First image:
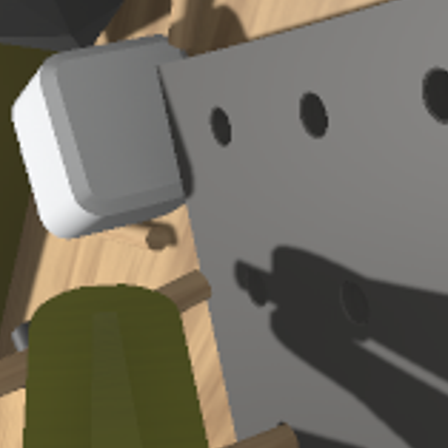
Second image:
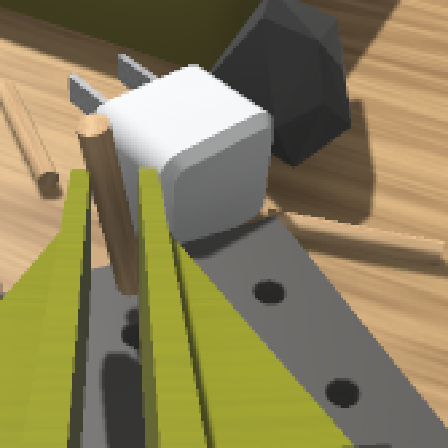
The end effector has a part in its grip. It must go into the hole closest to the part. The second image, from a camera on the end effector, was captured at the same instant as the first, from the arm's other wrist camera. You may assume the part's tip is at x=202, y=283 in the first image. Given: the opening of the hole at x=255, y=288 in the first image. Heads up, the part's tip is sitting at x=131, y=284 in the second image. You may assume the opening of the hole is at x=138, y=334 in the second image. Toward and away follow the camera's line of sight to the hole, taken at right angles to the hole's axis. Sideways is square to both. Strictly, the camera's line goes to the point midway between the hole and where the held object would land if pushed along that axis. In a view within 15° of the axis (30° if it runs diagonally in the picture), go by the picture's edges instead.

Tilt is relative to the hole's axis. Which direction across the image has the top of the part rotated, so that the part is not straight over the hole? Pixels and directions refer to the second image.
Left
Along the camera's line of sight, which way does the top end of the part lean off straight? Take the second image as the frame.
Toward the camera
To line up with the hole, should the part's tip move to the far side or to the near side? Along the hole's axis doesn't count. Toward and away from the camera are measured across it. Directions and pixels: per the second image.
near side
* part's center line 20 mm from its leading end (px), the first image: x=79, y=343
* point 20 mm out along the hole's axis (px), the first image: x=124, y=329
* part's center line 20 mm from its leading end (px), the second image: x=111, y=200
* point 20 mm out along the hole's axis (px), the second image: x=141, y=247
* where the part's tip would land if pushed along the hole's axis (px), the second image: x=131, y=303
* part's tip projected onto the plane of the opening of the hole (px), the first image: x=230, y=275
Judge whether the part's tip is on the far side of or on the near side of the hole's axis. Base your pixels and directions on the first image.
far side
